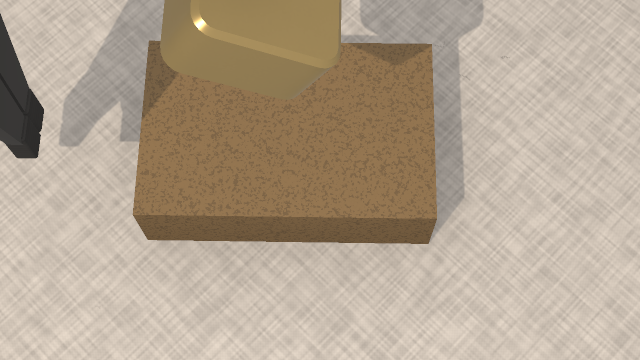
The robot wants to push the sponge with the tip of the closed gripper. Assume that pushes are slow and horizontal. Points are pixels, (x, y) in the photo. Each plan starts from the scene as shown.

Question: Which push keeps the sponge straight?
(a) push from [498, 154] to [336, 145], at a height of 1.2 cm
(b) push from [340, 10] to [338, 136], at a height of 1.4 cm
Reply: (a)

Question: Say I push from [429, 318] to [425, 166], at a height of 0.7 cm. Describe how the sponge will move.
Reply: It slides, and turns counterclockwise by about 25° (seen from above).

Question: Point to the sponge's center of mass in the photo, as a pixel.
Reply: [289, 142]

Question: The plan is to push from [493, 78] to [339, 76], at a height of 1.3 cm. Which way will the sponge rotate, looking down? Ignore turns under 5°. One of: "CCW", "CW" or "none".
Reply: CCW

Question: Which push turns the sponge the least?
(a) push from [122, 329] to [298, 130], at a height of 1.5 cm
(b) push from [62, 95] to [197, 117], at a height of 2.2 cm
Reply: (b)

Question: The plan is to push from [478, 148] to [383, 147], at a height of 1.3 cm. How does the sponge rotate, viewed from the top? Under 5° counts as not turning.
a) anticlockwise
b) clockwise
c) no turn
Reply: c

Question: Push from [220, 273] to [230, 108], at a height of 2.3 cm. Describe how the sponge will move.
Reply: It slides, and turns clockwise by about 35° (seen from above).

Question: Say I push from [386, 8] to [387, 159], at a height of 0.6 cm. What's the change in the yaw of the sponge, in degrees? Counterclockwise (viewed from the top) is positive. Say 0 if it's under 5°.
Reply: -34

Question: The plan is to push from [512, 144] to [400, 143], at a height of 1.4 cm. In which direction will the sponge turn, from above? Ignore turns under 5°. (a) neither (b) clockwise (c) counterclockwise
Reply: a

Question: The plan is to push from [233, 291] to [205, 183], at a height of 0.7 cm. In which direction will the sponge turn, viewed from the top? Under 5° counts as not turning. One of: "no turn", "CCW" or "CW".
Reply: CW

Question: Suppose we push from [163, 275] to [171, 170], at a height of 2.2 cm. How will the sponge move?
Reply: It slides, and turns clockwise by about 20° (seen from above).
